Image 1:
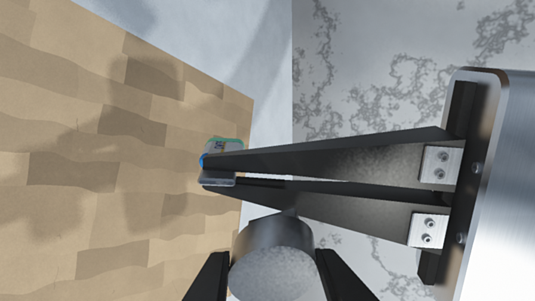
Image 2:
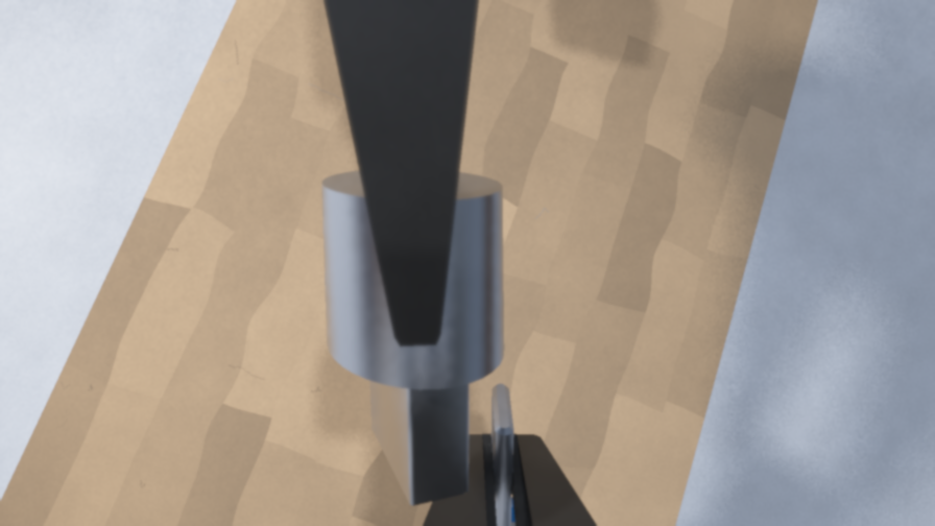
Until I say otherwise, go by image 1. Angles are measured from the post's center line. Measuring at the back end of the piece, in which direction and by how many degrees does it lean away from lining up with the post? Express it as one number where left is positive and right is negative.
+5°

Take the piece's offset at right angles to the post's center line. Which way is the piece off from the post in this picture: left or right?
right

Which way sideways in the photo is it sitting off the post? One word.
right

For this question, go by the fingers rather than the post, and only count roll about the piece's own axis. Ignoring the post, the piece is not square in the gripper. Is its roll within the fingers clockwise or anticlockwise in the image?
Anticlockwise

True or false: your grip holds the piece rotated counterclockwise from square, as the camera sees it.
True

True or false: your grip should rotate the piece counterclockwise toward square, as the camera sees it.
False

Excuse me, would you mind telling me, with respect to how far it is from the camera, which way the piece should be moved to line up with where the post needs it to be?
Nearer the camera

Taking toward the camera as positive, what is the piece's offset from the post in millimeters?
-15 mm

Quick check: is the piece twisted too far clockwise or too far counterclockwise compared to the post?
counterclockwise

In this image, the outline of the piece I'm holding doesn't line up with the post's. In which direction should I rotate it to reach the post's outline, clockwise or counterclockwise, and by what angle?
Clockwise, 22°.

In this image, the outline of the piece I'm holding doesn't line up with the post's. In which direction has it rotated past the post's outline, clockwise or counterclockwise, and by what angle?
Counterclockwise, 22°.
